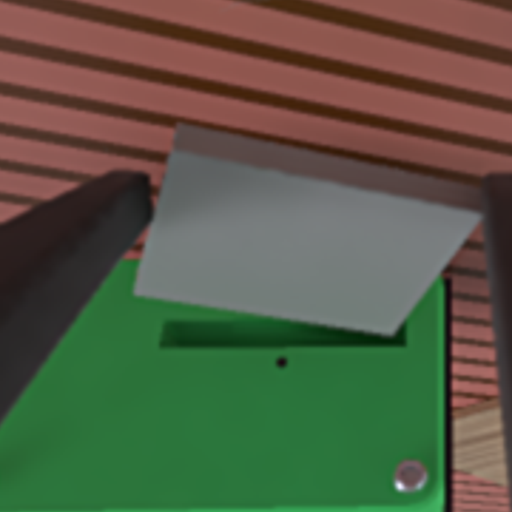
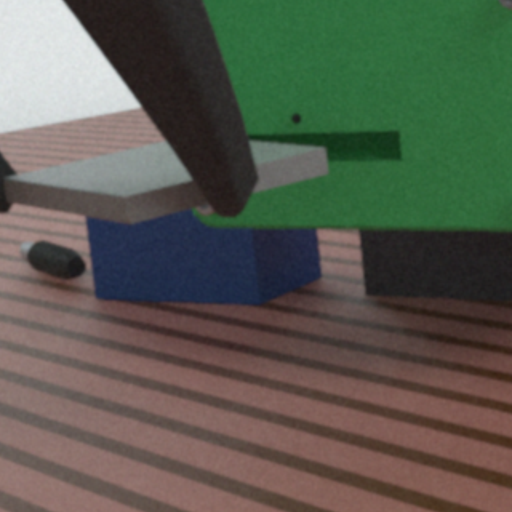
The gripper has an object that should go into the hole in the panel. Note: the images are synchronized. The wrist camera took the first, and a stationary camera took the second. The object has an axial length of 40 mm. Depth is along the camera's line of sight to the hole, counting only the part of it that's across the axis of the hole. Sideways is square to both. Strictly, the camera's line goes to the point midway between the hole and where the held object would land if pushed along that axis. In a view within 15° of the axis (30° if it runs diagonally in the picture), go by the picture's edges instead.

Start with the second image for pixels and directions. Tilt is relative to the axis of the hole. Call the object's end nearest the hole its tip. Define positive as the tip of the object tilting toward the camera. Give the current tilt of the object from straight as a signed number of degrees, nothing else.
20.4
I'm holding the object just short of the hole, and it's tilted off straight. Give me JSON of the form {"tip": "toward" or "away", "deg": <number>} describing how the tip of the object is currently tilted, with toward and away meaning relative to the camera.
{"tip": "toward", "deg": 20.4}
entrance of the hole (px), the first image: (284,333)
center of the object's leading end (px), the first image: (269,303)
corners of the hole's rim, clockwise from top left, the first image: (163,319), (406,318), (406,346), (158,348)
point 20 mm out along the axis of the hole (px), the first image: (268,281)
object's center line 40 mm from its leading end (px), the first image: (337,170)
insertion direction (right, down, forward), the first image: [-0.04, 0.55, 0.83]
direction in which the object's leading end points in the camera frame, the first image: [-0.39, 0.54, 0.75]
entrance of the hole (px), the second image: (300,147)
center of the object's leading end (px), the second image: (256,153)
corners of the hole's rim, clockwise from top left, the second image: (205,135), (399,130), (402,160), (208,163)
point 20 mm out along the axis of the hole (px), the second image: (239,166)
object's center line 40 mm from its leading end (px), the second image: (63,199)
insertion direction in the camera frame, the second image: [0.58, -0.19, 0.79]
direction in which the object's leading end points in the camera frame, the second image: [0.83, -0.21, 0.52]
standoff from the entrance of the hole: 15 mm
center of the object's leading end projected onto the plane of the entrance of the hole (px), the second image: (300,139)
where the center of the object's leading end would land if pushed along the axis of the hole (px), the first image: (281,341)
